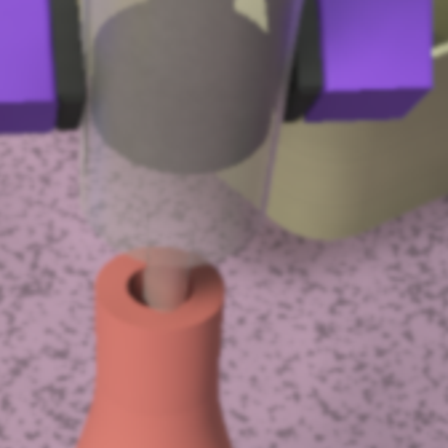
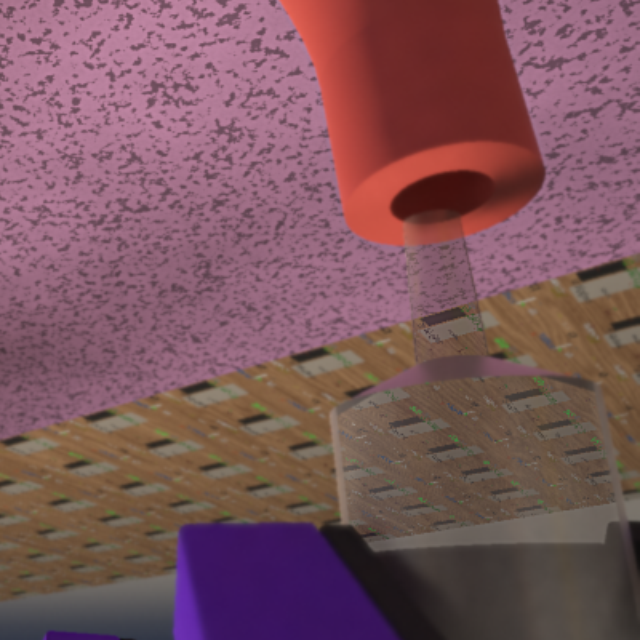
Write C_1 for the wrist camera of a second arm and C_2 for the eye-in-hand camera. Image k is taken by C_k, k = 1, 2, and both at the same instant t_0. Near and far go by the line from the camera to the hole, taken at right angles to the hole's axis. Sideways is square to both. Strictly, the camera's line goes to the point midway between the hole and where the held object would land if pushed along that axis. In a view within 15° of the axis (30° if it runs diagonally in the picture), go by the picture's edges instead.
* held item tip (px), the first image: (165, 298)
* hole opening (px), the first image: (160, 286)
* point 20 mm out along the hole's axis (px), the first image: (165, 117)
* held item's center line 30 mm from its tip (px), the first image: (186, 58)
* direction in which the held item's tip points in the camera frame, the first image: [-0.09, 0.61, 0.79]
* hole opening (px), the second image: (441, 198)
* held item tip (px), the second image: (431, 220)
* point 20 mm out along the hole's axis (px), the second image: (504, 461)
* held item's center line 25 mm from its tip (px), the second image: (482, 562)
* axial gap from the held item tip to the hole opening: 0 mm
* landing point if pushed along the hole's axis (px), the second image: (430, 215)
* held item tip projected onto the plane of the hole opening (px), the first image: (165, 301)
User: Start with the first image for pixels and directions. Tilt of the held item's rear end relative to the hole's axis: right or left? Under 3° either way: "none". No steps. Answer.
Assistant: none
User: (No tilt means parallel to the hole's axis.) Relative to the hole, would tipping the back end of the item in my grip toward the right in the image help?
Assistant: No
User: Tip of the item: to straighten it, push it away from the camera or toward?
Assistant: Toward
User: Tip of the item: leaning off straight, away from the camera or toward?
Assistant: Away
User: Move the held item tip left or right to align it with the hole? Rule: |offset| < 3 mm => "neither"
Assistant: neither
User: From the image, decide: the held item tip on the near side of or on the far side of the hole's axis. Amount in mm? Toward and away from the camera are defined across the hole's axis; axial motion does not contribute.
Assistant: near side, 2 mm
